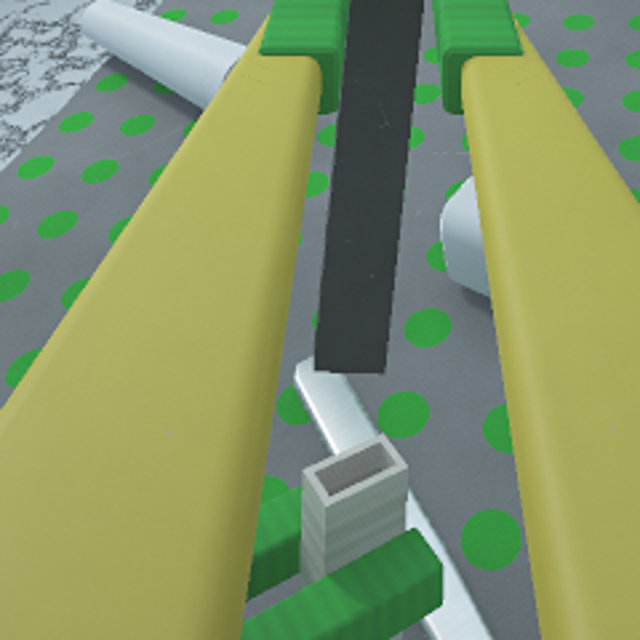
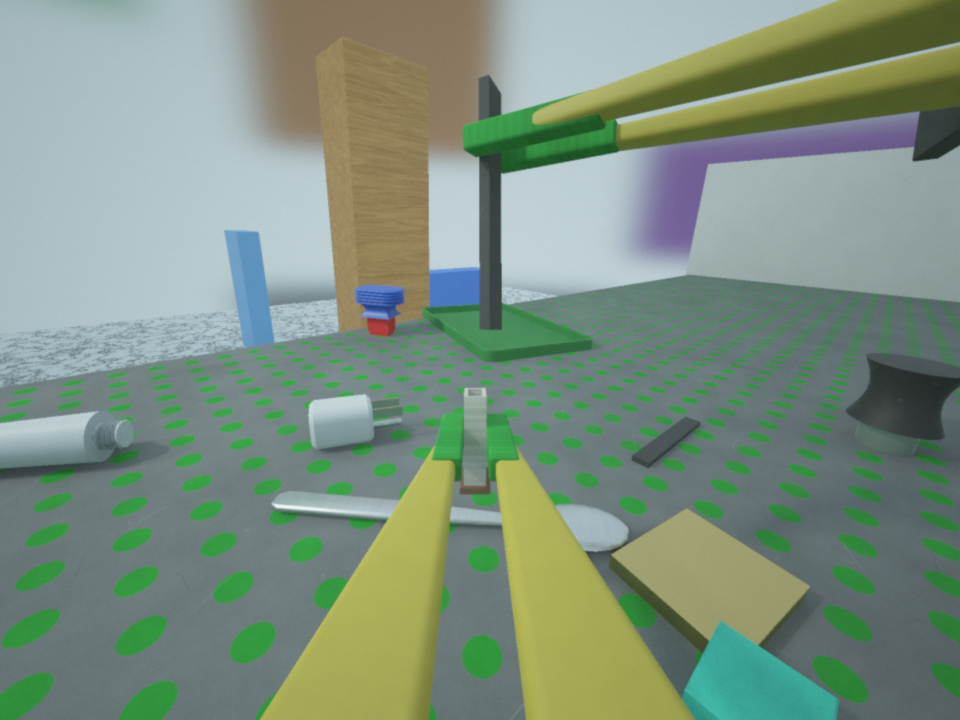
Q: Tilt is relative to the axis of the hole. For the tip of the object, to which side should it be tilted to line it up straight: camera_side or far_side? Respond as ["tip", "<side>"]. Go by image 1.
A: ["tip", "far_side"]

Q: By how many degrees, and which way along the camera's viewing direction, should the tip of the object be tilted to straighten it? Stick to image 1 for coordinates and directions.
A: 3° away from the camera

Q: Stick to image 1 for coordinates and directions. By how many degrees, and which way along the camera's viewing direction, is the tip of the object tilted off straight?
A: 3° toward the camera

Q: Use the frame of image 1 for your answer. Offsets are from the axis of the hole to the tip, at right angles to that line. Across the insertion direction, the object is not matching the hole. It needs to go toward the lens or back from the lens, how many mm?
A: Back from the lens, 7 mm.

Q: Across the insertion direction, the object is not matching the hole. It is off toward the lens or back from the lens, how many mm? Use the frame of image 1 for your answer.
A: Toward the lens, 7 mm.

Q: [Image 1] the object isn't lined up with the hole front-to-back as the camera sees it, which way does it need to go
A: back, away from the camera

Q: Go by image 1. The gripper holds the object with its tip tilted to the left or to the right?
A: The tip is tilted to the left.

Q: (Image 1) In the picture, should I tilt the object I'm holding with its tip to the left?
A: No

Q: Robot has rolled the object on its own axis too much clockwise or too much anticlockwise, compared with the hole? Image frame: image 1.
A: clockwise

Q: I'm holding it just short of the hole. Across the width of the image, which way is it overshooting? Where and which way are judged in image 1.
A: To the left.

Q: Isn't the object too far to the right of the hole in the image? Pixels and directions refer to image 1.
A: No

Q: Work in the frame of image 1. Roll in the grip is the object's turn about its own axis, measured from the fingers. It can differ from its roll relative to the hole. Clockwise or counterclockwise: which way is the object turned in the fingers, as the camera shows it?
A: counterclockwise

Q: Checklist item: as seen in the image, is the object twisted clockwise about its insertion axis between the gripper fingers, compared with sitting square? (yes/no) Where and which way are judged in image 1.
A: No
